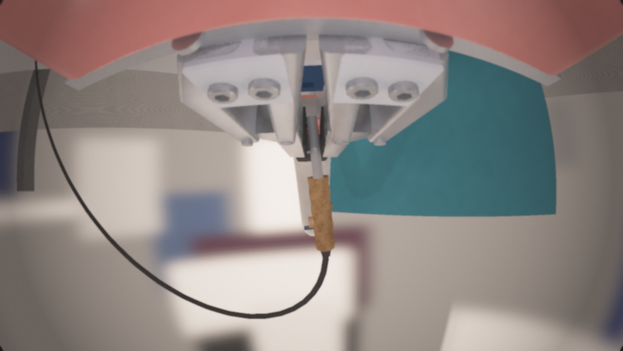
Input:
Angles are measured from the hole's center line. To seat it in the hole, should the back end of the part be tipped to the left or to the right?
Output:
left
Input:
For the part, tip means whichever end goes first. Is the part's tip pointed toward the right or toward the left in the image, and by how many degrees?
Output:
Toward the left, 4°
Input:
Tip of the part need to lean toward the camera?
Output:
No
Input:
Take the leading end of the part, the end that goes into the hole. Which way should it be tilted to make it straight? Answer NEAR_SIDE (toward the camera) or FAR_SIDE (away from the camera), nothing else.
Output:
FAR_SIDE
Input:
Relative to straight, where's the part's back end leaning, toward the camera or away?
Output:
It's leaning away from the camera.
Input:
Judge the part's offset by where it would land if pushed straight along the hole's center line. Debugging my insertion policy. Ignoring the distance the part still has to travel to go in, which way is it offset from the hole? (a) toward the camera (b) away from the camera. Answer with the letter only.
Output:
b
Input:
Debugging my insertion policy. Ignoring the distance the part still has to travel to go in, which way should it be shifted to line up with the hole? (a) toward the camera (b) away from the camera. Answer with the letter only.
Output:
a
